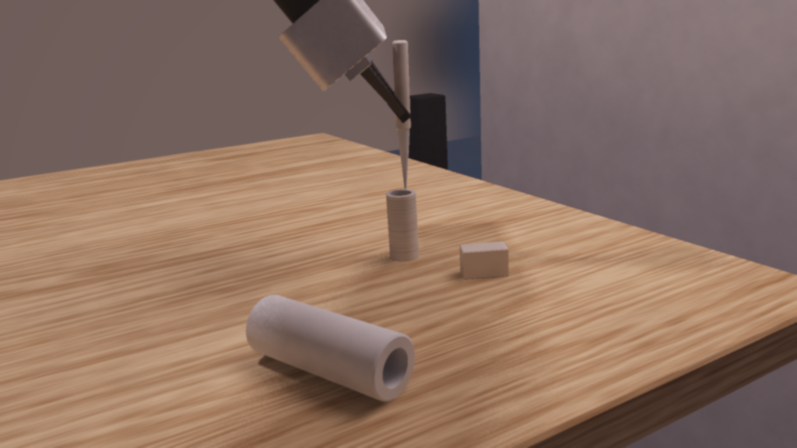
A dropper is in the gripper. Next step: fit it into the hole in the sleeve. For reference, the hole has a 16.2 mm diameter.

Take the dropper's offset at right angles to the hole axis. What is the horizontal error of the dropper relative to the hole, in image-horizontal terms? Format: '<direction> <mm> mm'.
right 4 mm

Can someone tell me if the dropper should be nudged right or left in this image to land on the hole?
It should be nudged left.

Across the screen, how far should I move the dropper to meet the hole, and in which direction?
4 mm to the left

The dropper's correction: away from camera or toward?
Toward the camera.

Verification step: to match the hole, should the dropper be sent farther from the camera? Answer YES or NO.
NO

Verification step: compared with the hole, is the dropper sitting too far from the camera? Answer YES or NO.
YES
